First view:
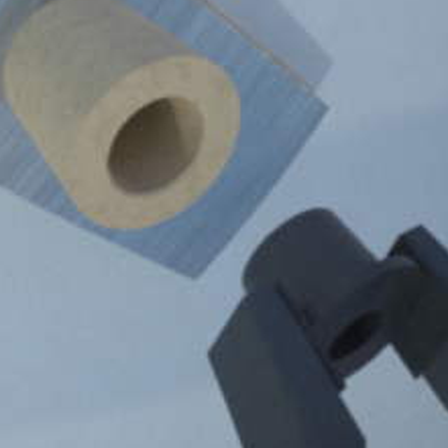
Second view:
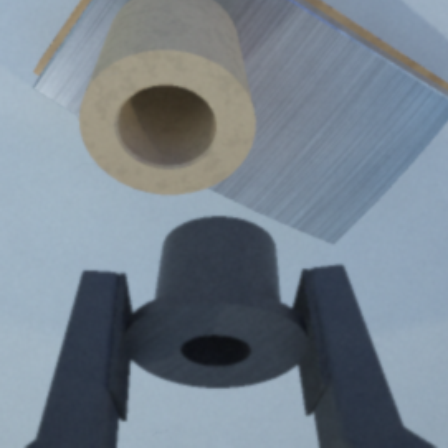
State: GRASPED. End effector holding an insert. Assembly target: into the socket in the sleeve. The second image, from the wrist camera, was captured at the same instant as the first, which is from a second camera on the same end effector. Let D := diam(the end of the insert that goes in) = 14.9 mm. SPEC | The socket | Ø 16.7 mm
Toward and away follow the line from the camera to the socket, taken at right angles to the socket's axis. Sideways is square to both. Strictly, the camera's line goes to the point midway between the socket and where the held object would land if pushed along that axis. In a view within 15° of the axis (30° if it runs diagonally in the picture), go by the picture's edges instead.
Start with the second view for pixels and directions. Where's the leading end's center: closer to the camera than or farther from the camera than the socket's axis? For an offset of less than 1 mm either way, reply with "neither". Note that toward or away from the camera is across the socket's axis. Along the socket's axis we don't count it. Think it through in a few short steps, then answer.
The second view: leading end at (219, 253), socket at (166, 128)
The first view: leading end at (291, 254), socket at (159, 147)
Let g be the gap along the axis, d the offset away from the second view's camera, and s the offset to the right in the second view
s ≈ 7.6 mm
In the second view it looks 17.1 mm out along the axis: 0.53 g + 0.85 d - 0.06 s = 17.1
In the first view it looks -2.3 mm across the axis (down is positive): 0.72 d - 0.69 s = -2.3
Solving: g = 26.6 mm, d = 4.1 mm
So: Farther
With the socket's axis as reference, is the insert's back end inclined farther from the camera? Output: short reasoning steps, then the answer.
Leading end at (219, 253)
10 mm back along its center line: (217, 310)
If it were straight, that would be at (223, 307)
The difference has a component of 3.3 px farther from the camera
At about 4.9 px/mm, that's 3.3 / 4.9 = 0.7 mm
Its back end leans asin(0.7 / 10) = 4° that way, so its leading end points closer to the camera
So: Yes
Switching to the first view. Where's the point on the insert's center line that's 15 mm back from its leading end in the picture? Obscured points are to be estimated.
(350, 329)
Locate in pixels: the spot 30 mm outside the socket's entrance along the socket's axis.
(268, 258)
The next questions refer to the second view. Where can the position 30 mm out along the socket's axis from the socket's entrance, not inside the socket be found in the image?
(158, 248)
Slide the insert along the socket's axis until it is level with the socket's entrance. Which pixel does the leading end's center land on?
(211, 147)
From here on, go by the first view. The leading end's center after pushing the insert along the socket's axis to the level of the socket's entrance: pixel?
(195, 163)
